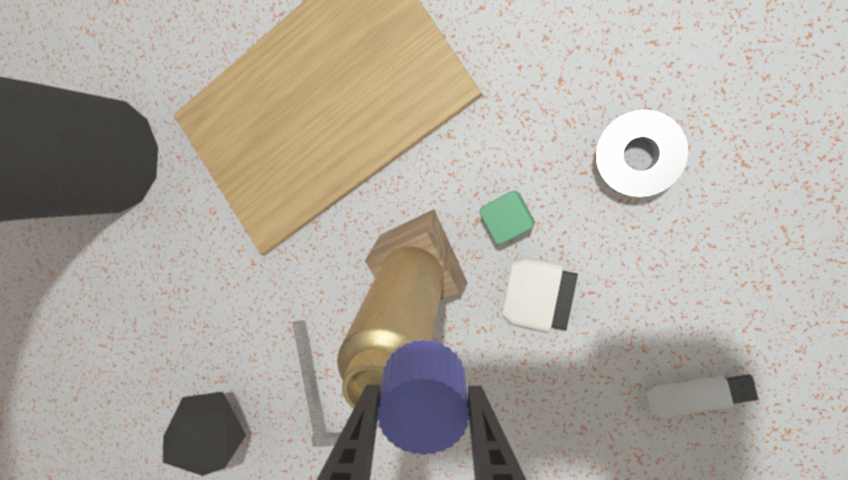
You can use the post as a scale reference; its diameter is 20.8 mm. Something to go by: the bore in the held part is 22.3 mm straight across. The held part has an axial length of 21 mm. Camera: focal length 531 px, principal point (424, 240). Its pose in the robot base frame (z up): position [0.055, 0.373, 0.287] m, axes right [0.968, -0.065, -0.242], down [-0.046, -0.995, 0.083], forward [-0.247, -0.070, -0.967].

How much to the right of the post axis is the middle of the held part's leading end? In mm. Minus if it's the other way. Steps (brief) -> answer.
Leading end at (424, 375), post at (372, 391)
Gap along the axis ≈ 2.8 mm
Pushed straight on, it lands at (425, 370)
Its miss has a component of 45.6 px to the right
Scale that way ≈ 3.06 px/mm
Offset = 45.6 / 3.06 = 14.9 mm
Final answer: +14.9

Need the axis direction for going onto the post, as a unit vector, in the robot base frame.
[-0.10, 0.26, -0.96]

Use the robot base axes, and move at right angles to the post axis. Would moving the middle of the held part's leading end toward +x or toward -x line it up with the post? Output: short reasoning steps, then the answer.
Move to the right ≈ -14.9 mm, along [0.93, -0.33, -0.19]
Move further from the camera ≈ 13.6 mm, along [-0.36, -0.91, -0.21]
x: -14.9 × 0.93 + 13.6 × -0.36 = -18.8 mm
Final answer: -x

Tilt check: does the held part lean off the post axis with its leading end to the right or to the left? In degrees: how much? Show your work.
Leading end at (424, 375)
20 mm back along its center line: (423, 416)
If it were straight, that would be at (415, 416)
The difference has a component of 7.2 px to the right
At about 3.55 px/mm, that's 7.2 / 3.55 = 2.0 mm
Its back end leans asin(2.0 / 20) = 6° that way, so its leading end points to the left
Final answer: Left, 6 deg

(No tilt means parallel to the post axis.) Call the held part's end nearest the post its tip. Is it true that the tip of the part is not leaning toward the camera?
Yes

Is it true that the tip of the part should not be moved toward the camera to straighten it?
No

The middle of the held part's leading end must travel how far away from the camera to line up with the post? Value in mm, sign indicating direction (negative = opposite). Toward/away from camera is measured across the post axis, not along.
+13.6

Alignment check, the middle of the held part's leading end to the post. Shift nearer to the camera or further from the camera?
Further

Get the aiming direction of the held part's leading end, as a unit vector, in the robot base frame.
[-0.21, 0.27, -0.94]

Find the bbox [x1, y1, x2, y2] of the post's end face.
[342, 365, 401, 416]

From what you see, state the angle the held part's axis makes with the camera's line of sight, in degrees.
34 deg

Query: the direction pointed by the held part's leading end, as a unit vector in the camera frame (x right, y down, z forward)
[0.01, -0.33, 0.94]

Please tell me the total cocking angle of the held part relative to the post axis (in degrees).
6 deg
